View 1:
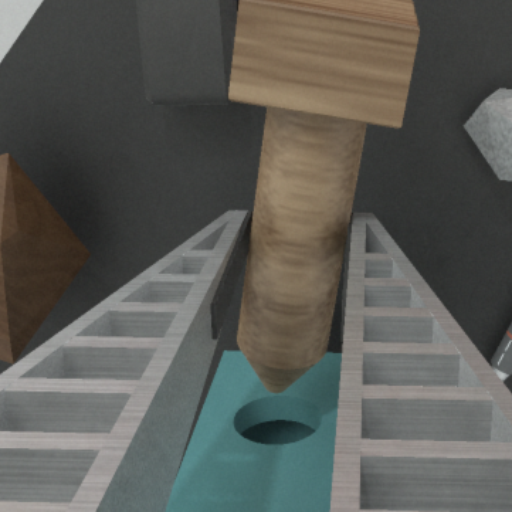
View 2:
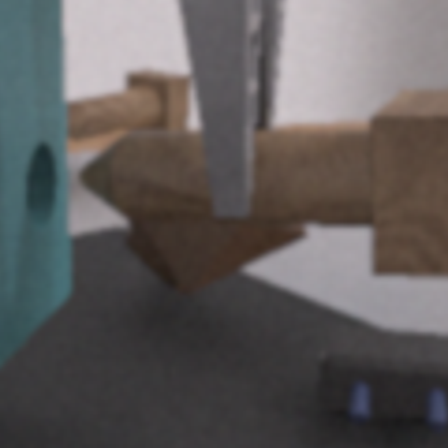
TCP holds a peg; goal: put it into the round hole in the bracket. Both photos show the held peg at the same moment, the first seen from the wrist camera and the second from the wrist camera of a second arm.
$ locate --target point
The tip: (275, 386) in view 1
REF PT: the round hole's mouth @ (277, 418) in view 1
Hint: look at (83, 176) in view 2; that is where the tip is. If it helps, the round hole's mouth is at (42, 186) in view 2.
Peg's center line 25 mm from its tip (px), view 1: (290, 291)
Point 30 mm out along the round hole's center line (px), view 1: (276, 299)
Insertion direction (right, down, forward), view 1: [-0.01, 0.97, 0.24]
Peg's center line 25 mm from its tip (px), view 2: (183, 177)
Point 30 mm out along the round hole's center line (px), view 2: (167, 197)
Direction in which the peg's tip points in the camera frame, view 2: [-0.93, -0.07, 0.35]
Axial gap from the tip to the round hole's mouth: 10.2 mm
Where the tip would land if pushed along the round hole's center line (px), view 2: (41, 172)
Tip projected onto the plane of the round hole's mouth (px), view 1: (275, 426)

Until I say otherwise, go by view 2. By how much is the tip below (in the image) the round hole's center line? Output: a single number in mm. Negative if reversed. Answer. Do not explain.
-3.1

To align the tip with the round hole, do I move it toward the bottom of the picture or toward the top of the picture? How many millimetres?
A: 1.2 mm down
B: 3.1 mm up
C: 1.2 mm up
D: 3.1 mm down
D

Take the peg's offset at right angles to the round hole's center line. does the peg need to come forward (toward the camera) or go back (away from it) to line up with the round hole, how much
back, 0.8 mm

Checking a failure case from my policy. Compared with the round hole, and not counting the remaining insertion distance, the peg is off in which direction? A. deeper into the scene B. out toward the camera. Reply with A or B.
B

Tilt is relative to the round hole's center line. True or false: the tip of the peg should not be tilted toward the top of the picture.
False

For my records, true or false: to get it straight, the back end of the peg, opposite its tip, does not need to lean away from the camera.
False

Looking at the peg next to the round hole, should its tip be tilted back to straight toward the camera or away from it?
Its tip should be tilted back toward the camera.

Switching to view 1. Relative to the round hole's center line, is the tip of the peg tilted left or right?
Left

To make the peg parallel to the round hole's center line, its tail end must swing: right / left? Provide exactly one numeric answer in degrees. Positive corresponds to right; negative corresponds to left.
-8
